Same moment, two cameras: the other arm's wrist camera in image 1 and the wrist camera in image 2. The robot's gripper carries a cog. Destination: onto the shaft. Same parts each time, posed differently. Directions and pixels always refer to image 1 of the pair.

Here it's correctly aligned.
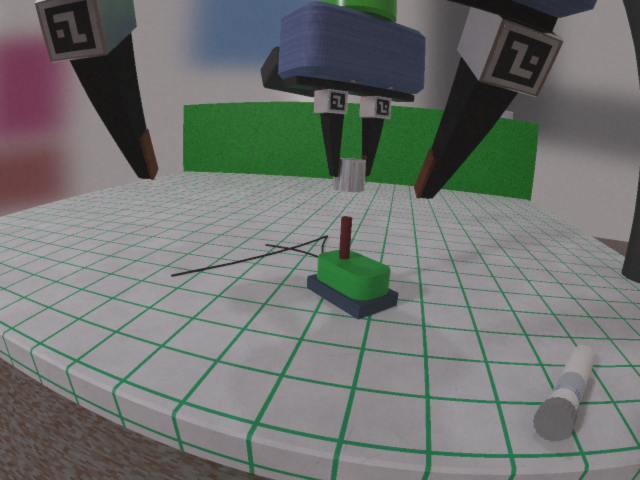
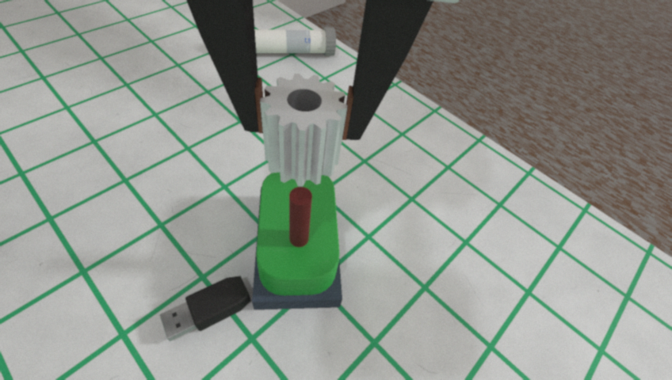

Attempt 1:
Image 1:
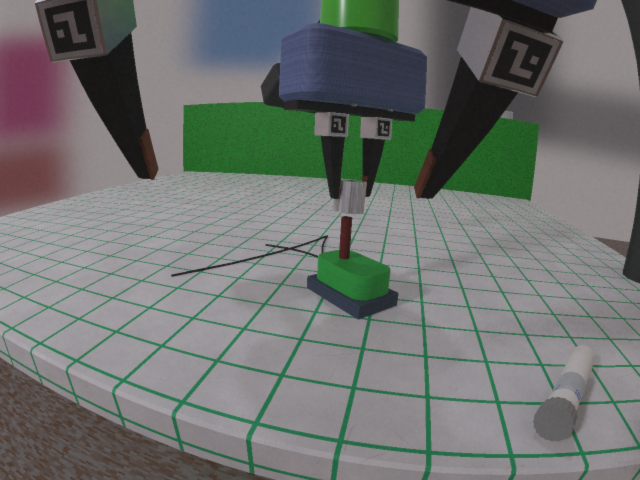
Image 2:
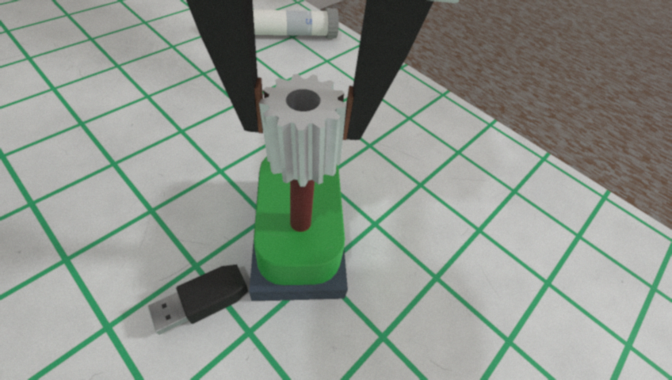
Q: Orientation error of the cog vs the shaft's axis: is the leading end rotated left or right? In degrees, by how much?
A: 2° left

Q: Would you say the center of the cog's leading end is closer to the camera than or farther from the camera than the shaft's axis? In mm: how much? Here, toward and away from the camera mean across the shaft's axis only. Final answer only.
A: 1.5 mm closer

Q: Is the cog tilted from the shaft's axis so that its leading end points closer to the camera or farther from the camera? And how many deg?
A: 2° closer

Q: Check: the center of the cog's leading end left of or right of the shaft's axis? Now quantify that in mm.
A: 0.8 mm right
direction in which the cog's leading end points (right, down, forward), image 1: [-0.08, 0.96, 0.26]

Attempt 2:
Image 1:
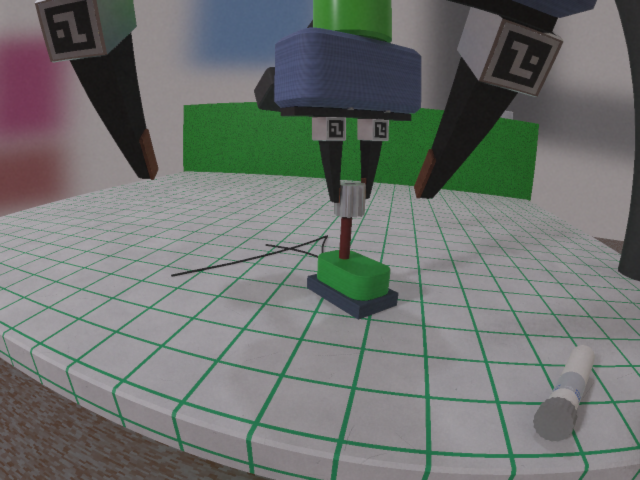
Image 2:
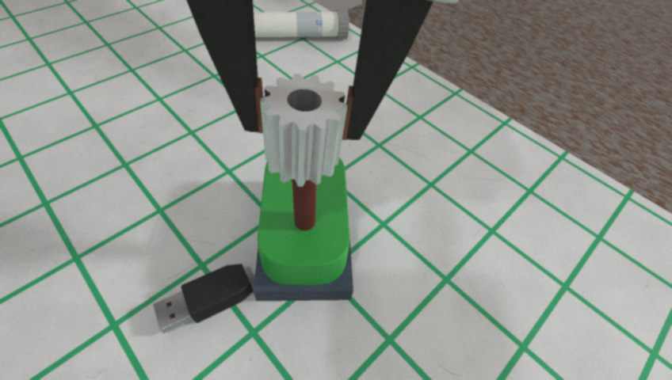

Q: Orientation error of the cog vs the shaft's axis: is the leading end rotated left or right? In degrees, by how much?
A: 2° right

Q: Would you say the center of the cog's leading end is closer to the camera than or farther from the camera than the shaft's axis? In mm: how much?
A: 1.1 mm closer

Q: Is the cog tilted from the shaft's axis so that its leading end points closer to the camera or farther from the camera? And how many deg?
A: 1° farther

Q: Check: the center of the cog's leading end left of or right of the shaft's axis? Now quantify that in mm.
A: 1.8 mm right
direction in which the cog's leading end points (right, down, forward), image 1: [0.00, 0.95, 0.30]

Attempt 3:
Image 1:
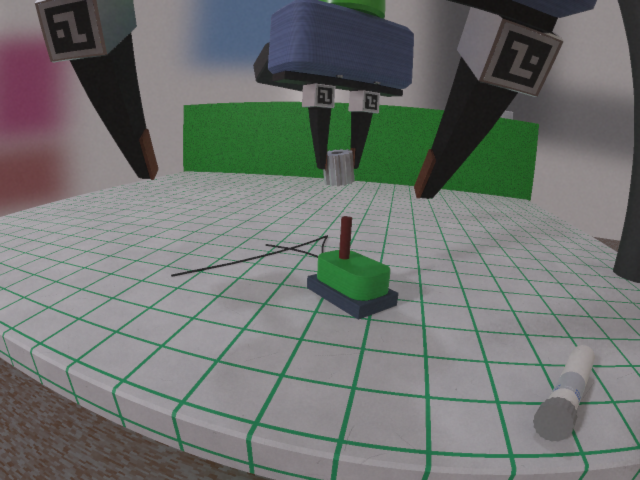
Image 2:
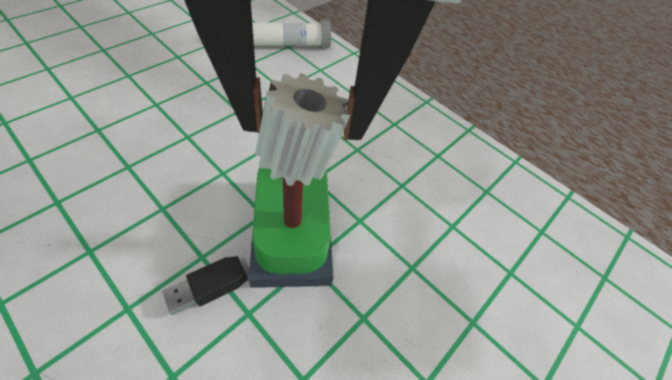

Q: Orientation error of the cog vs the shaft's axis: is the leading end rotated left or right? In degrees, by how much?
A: 8° right

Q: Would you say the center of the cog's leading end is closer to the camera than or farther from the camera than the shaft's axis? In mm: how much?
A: 9.0 mm farther

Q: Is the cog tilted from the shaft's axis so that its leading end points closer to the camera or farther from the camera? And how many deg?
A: 9° farther

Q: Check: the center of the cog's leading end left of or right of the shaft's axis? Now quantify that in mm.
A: 7.3 mm left
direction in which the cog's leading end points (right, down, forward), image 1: [0.10, 0.90, 0.42]

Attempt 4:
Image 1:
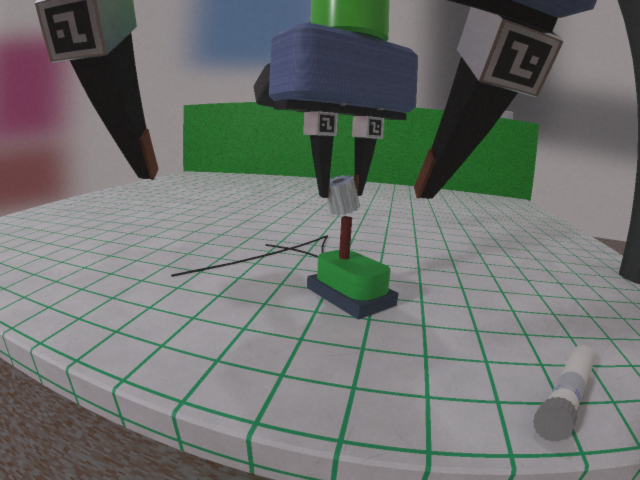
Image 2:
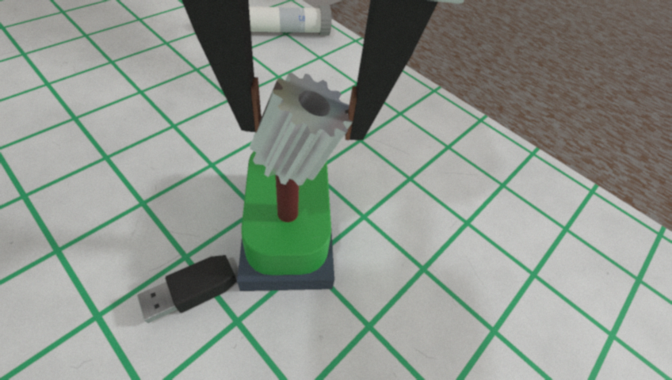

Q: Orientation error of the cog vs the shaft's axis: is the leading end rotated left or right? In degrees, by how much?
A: 16° right

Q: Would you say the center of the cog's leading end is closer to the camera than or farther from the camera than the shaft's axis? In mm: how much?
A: 2.1 mm farther

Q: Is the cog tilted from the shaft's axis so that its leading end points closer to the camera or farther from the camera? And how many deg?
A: 12° farther

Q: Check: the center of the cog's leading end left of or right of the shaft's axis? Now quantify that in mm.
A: 1.6 mm left
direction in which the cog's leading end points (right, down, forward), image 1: [0.25, 0.86, 0.44]

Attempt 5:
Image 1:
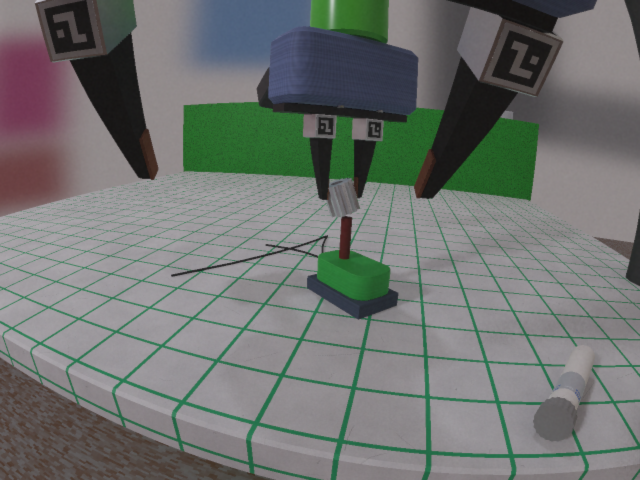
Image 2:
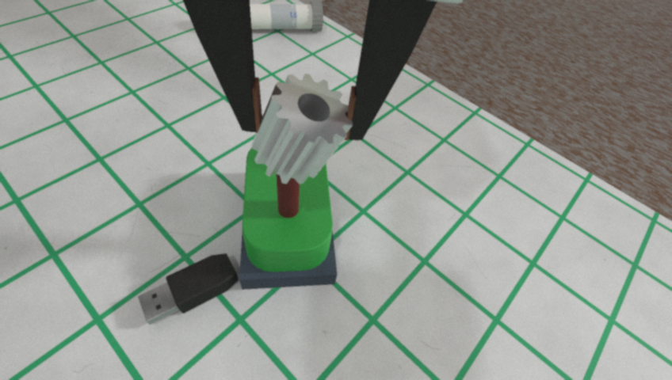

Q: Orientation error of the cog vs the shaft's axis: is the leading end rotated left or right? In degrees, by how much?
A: 19° right

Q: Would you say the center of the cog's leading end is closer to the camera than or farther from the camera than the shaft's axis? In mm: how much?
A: 1.7 mm farther

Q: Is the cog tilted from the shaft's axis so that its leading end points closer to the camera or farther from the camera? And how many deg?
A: 5° farther

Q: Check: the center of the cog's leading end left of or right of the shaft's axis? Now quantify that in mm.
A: 1.4 mm left
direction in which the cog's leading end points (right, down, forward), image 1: [0.30, 0.90, 0.32]
